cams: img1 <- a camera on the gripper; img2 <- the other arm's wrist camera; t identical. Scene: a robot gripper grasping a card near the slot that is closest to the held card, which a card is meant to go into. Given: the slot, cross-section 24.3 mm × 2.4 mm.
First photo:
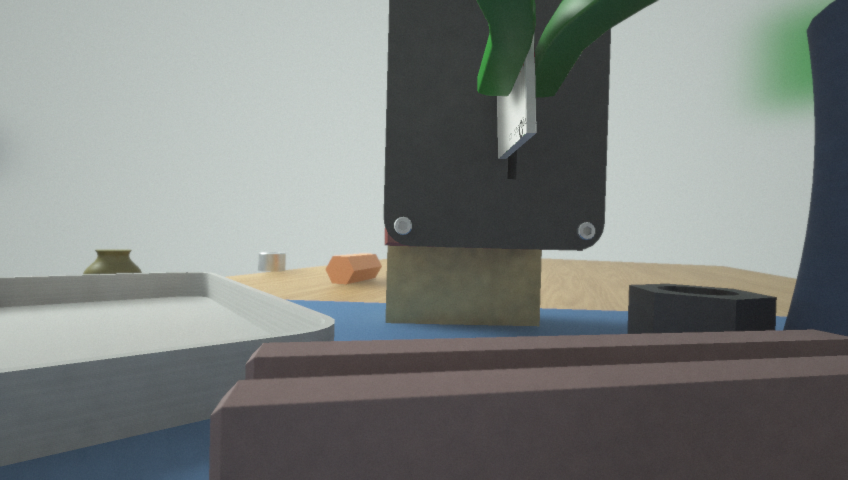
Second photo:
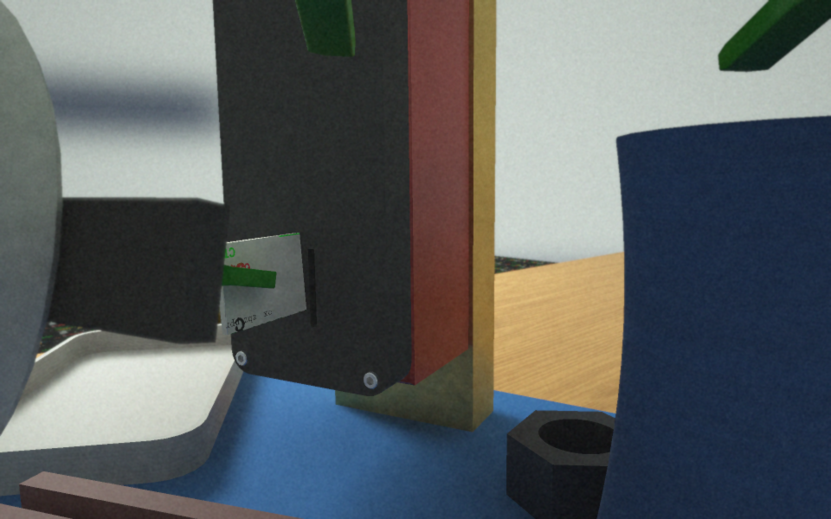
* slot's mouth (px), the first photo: x=513, y=135
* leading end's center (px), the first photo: x=500, y=115
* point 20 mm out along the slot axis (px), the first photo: x=534, y=114
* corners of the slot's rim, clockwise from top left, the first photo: x=510, y=91, x=518, y=91, x=516, y=179, x=507, y=179
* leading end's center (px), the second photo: x=300, y=271
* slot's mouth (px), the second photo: x=312, y=288
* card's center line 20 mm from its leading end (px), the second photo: x=253, y=282
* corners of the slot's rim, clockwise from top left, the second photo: x=307, y=249, x=314, y=249, x=316, y=327, x=310, y=326
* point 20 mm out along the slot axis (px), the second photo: x=268, y=300
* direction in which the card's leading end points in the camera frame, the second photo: [0.49, -0.13, 0.86]
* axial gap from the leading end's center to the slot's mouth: 0.6 mm
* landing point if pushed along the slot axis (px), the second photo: x=302, y=271
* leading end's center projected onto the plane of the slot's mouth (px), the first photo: x=500, y=116

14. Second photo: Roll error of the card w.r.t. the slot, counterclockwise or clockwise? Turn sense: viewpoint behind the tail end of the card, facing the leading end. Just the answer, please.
counterclockwise

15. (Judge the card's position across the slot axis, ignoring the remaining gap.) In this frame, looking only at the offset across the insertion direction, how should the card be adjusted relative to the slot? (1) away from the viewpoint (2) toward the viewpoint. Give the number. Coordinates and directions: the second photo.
2

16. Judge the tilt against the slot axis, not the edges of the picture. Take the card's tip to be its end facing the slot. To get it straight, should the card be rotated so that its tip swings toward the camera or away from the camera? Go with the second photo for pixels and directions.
Away from the camera

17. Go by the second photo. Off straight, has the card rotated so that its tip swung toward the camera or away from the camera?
Toward the camera

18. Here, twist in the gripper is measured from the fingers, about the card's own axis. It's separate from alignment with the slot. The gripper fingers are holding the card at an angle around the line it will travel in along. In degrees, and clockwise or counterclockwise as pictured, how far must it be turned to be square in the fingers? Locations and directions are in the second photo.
3 degrees, clockwise

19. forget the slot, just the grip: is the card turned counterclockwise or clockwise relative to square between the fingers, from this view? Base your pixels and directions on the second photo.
counterclockwise

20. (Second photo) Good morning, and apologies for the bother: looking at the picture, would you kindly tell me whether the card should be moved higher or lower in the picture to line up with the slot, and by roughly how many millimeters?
Lower, by 5.9 mm
